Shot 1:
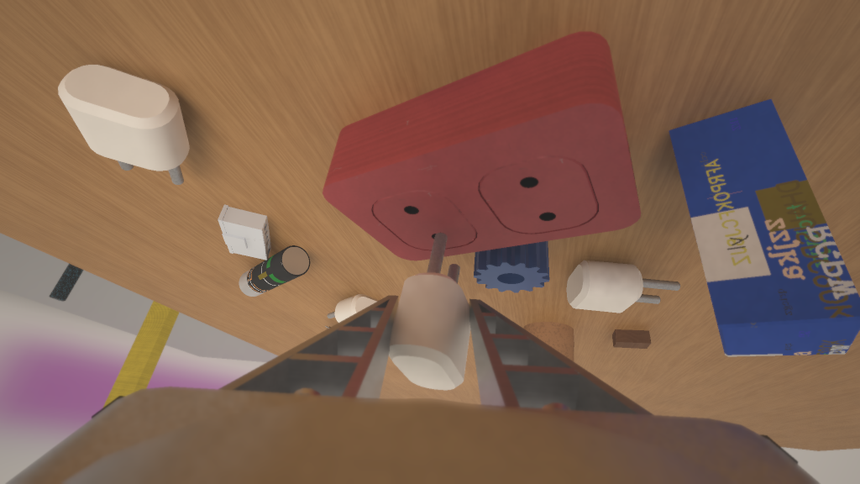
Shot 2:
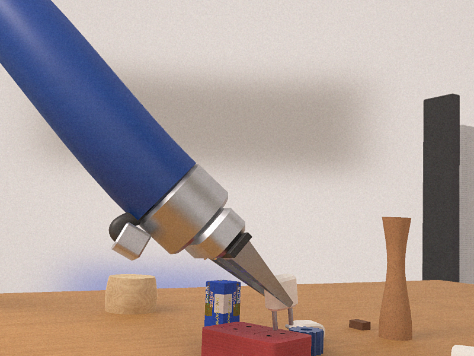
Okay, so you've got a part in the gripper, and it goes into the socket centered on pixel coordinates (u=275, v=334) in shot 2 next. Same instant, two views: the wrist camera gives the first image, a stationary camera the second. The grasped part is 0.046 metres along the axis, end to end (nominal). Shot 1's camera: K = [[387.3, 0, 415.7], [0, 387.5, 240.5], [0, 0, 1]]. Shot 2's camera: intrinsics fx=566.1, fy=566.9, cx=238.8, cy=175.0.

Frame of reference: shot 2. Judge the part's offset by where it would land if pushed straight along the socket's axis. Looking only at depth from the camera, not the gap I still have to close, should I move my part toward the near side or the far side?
Toward the near side.
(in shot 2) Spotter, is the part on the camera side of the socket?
No
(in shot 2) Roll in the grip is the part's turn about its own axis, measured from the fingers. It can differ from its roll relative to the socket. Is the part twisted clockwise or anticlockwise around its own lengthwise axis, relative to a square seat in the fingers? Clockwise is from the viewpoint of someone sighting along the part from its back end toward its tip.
anticlockwise
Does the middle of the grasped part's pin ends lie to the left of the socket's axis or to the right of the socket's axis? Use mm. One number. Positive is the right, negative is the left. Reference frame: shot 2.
6.7
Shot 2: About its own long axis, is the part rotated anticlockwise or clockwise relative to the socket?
clockwise
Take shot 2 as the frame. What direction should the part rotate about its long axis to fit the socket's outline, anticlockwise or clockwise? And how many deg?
11.1° anticlockwise
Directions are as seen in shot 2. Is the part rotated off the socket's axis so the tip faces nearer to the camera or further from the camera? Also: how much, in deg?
7.3° further
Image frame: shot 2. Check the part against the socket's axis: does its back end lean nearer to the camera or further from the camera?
nearer
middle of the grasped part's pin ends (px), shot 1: [448, 251]
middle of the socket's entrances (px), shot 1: [425, 224]
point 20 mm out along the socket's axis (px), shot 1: [418, 275]
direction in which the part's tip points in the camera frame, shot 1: [0.20, -0.78, 0.59]
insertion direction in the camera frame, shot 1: [0.12, -0.87, 0.48]
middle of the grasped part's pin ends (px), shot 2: [283, 327]
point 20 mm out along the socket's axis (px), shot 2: [276, 311]
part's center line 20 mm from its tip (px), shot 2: [281, 305]
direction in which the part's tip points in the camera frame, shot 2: [0.07, 1.00, 0.03]
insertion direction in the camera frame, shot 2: [-0.04, 1.00, -0.09]
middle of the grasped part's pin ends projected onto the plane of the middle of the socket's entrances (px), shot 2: [283, 332]
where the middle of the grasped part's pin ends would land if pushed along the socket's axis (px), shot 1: [449, 241]
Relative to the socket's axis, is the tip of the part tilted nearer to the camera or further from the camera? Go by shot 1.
further
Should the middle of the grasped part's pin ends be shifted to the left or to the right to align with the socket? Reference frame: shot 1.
left
